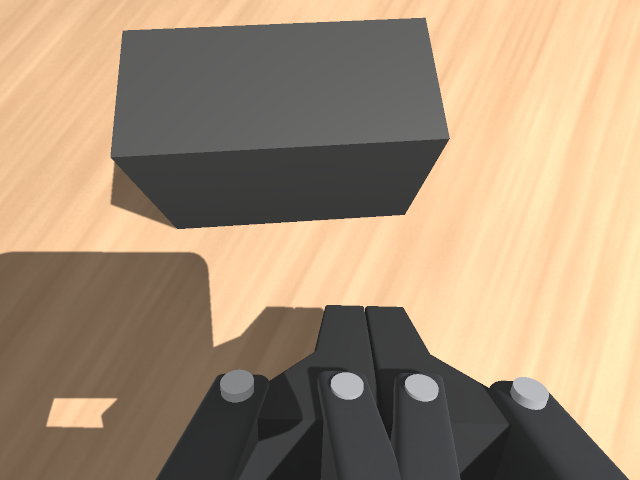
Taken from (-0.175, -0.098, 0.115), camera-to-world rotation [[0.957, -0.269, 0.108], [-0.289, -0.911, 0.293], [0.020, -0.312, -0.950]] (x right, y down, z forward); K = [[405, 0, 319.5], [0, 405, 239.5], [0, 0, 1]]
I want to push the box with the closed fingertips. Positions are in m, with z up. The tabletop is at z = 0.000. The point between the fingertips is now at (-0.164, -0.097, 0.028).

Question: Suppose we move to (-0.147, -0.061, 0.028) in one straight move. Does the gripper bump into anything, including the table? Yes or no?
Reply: Yes

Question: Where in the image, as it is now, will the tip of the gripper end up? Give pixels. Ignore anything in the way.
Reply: (381, 182)

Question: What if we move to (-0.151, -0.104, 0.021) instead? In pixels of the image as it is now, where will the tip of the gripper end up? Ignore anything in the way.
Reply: (425, 366)

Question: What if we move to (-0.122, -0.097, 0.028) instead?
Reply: (546, 294)
